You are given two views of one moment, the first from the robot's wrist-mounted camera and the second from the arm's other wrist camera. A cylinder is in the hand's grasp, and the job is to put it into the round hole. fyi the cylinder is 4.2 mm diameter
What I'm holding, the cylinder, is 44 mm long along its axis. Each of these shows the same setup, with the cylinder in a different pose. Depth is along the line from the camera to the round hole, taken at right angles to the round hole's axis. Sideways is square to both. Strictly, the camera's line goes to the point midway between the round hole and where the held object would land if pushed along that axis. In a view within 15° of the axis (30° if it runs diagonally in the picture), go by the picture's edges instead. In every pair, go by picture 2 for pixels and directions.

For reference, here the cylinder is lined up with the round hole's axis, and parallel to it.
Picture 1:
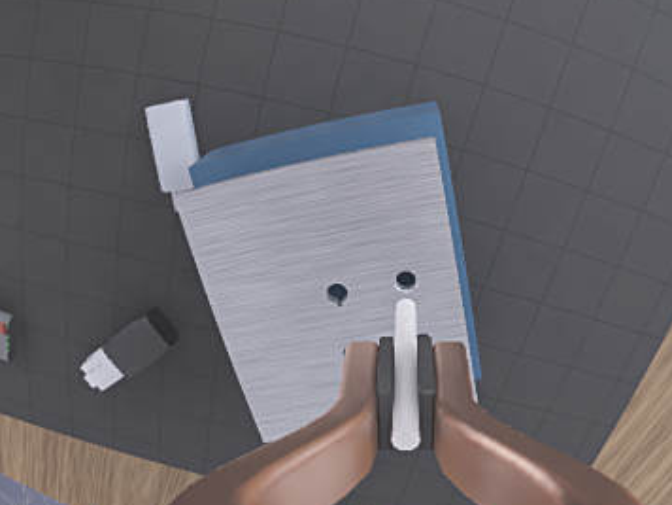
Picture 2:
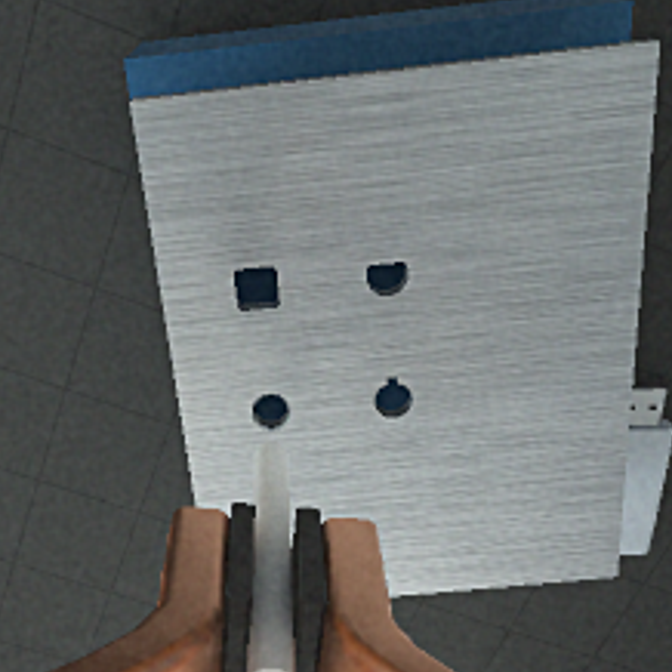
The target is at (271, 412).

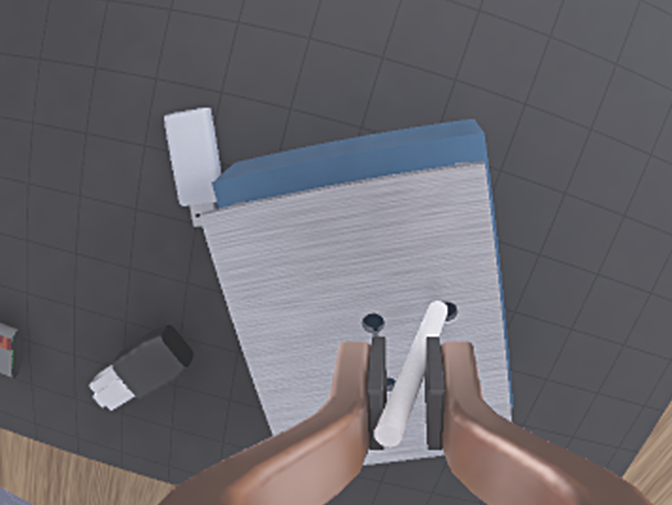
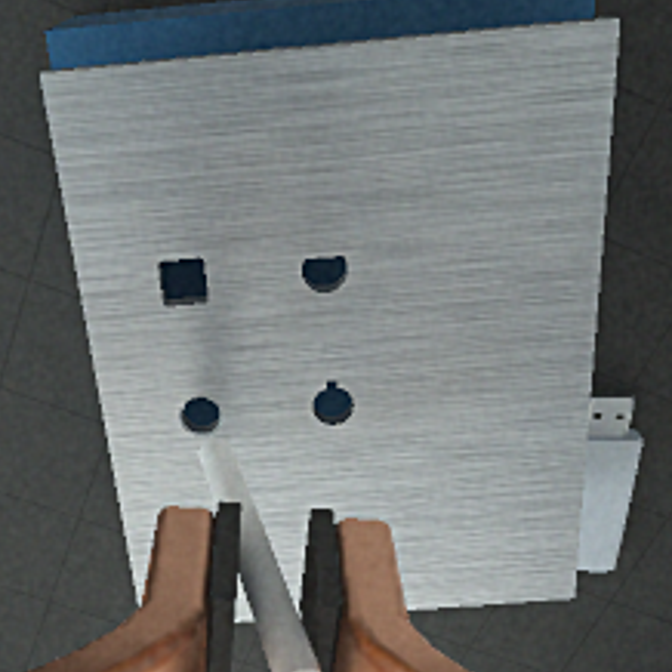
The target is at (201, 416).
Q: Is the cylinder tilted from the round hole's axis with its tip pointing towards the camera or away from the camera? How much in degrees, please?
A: 0°
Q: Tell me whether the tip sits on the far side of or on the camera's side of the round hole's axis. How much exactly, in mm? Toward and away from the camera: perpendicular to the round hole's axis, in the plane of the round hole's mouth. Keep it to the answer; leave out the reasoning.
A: 2.6 mm to the far side
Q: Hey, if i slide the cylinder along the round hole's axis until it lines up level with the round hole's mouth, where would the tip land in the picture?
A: (217, 437)

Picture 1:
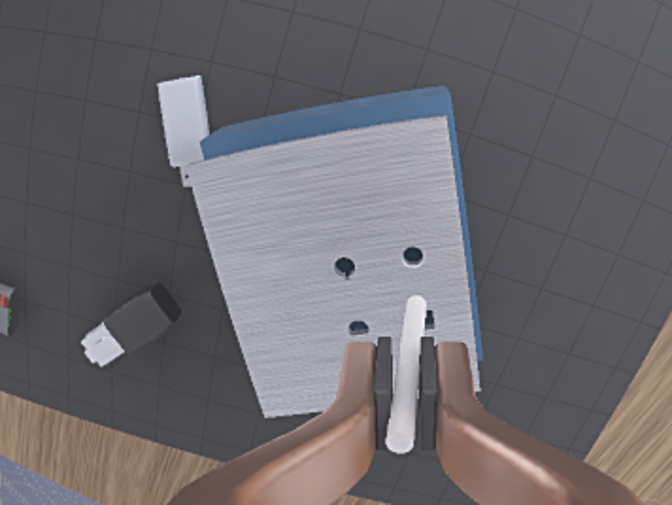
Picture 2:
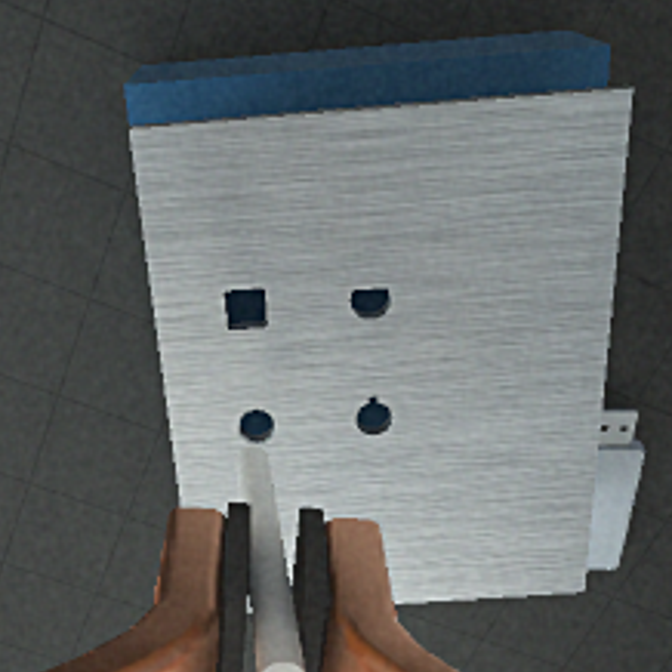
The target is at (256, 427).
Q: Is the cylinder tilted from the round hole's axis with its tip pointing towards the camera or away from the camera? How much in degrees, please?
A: 1° away
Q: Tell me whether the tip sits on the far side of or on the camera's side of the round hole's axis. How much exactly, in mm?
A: 3.7 mm to the camera's side
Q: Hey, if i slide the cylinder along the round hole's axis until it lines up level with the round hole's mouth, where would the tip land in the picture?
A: (254, 402)

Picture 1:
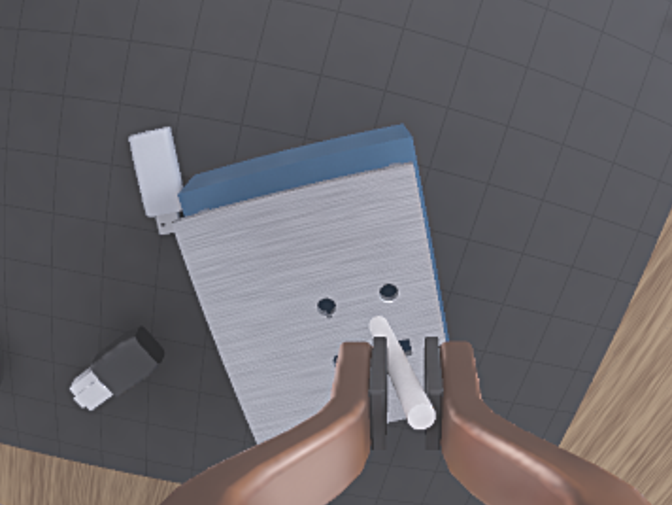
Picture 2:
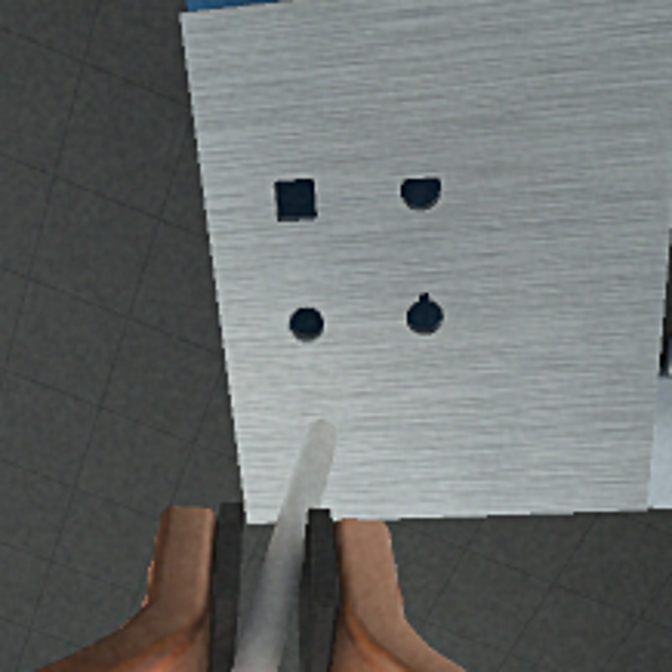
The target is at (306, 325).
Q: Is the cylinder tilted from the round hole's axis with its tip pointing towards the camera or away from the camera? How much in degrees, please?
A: 11° towards
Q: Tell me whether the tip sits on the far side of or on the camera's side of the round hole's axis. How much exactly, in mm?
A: 4.2 mm to the far side
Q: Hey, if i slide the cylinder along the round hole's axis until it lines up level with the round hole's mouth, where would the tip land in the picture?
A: (333, 359)

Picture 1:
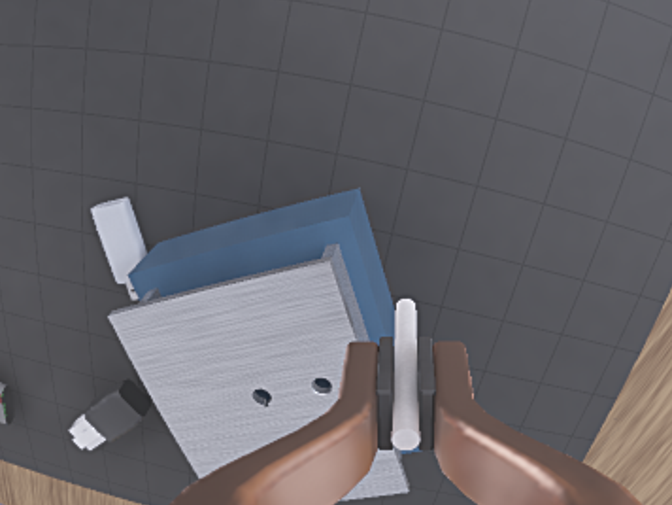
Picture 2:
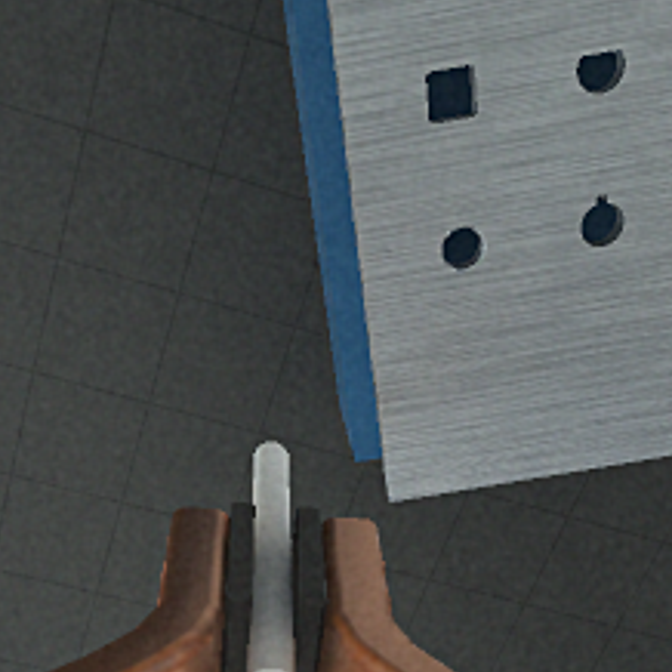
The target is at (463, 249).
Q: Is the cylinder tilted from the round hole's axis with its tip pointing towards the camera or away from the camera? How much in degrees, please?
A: 1° towards
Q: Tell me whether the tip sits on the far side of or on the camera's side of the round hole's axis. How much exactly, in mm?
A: 13.4 mm to the far side
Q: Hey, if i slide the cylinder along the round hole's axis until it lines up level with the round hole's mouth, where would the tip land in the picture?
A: (269, 439)
